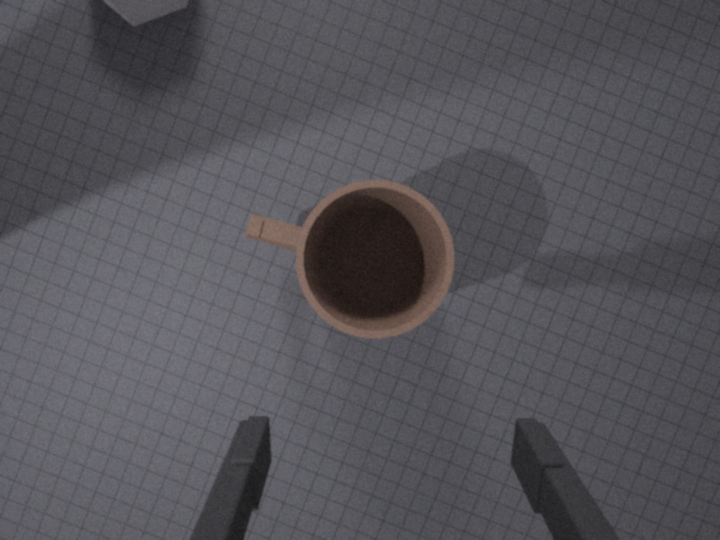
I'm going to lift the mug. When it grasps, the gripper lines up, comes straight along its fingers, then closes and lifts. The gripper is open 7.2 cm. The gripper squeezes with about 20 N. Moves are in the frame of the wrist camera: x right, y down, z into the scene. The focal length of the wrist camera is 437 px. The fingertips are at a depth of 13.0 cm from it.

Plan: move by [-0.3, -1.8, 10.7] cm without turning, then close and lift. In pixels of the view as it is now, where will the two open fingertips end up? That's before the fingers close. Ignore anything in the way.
[306, 328] and [439, 329]

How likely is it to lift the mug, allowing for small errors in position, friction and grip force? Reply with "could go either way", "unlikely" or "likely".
unlikely
